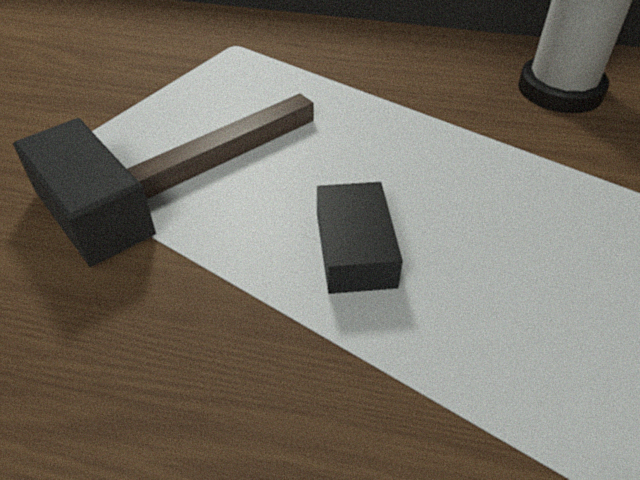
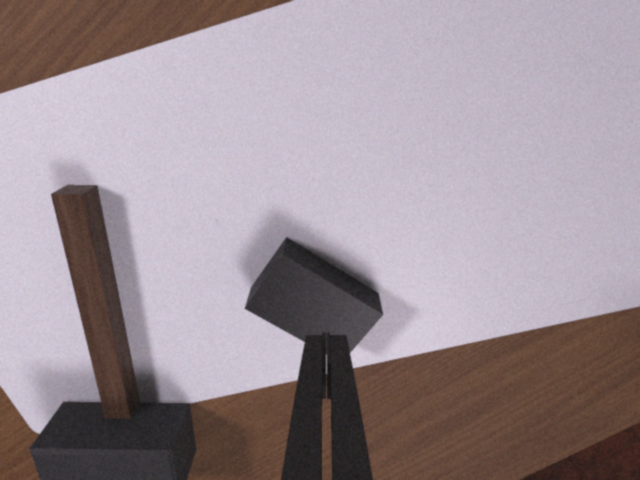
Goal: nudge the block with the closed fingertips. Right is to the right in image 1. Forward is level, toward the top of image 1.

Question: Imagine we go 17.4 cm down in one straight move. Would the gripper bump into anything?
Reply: No.
